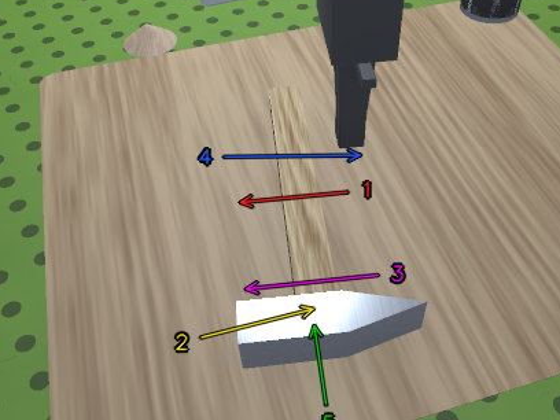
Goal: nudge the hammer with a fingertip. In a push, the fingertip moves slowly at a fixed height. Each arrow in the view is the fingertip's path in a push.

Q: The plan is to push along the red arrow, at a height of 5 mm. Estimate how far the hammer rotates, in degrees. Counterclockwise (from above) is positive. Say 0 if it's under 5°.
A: 33
